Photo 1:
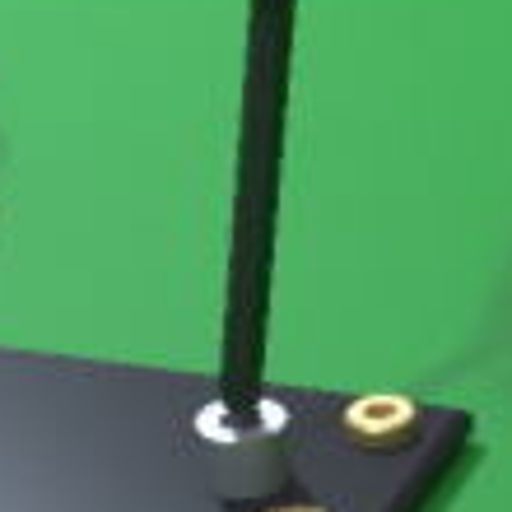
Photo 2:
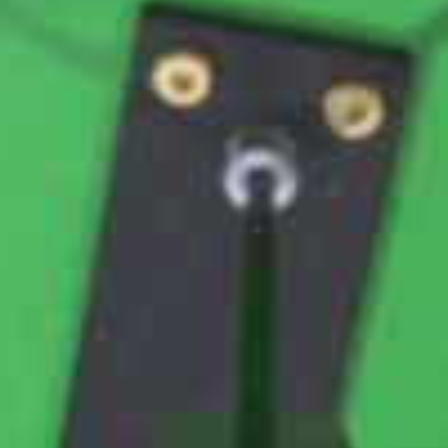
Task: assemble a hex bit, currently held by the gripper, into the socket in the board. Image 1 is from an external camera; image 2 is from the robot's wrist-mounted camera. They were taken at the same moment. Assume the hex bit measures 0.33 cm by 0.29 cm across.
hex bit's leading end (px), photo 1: x=238, y=404
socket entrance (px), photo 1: x=241, y=419
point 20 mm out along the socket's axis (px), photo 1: x=210, y=177
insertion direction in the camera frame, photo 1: [0.01, 0.82, 0.58]
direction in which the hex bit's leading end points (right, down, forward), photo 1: [-0.18, 0.79, 0.58]
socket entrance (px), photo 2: x=260, y=181
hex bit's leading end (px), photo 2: x=260, y=190
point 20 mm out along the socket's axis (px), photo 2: x=259, y=322
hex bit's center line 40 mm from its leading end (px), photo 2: x=255, y=431
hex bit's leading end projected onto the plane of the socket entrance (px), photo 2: x=260, y=182
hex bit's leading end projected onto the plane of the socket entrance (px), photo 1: x=240, y=419

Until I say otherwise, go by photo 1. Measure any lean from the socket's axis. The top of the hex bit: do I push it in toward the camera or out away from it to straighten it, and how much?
Out away from the camera, 3 degrees

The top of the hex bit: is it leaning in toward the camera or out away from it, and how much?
In toward the camera, 3 degrees

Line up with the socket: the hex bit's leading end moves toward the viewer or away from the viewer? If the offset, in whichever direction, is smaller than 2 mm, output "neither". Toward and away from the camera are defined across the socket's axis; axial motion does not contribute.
neither

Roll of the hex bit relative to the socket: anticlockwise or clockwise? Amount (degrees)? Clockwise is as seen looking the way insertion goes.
Can't tell exactly from this view: probably between 3° anticlockwise and 35° anticlockwise. A closer look or another angle would help.

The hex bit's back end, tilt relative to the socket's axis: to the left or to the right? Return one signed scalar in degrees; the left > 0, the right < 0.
-10
